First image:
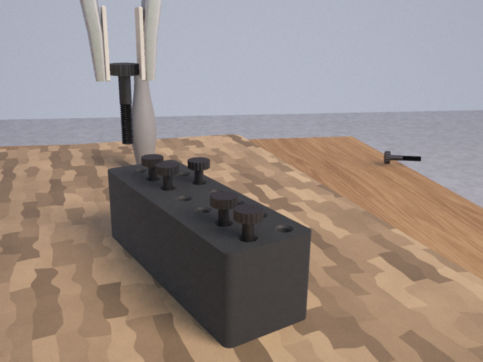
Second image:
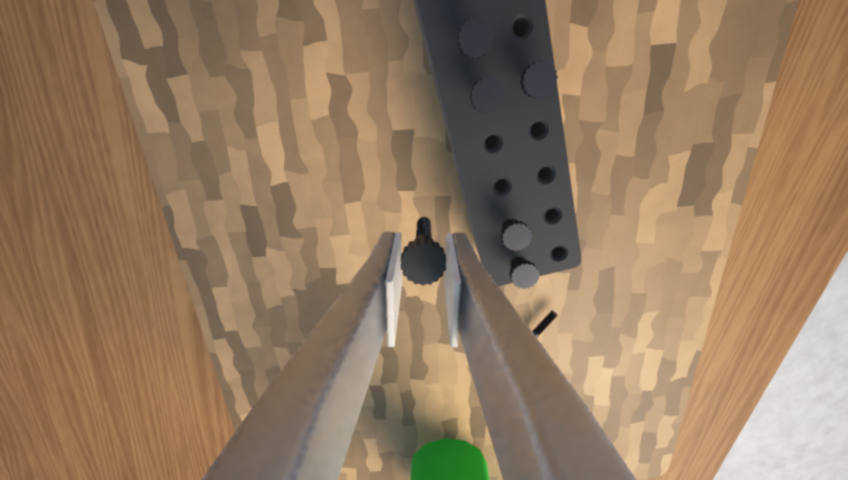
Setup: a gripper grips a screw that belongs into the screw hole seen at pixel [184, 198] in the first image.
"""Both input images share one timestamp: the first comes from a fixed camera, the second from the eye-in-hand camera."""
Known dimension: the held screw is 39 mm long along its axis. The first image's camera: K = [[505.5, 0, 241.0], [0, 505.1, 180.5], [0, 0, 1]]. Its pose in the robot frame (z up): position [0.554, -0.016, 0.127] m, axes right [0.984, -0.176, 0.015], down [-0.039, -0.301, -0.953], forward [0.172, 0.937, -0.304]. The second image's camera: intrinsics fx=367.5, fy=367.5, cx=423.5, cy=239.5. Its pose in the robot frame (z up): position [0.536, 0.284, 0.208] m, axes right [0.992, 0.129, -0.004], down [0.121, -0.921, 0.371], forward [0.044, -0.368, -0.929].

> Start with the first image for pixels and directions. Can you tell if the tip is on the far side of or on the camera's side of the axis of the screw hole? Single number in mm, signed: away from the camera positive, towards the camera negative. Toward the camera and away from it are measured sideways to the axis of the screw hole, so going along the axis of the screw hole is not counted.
-30.9
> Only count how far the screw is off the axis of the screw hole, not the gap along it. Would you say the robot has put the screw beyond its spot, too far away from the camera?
No
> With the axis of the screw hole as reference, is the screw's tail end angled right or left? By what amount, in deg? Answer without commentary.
0°
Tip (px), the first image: [127, 143]
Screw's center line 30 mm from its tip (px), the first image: [124, 82]
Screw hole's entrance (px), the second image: [492, 143]
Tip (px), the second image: [423, 223]
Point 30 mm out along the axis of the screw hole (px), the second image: [505, 152]
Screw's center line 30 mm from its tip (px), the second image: [423, 253]
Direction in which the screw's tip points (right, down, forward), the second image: [0.00, -0.37, 0.93]
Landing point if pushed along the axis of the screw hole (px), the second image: [424, 196]
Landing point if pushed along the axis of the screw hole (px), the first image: [132, 220]
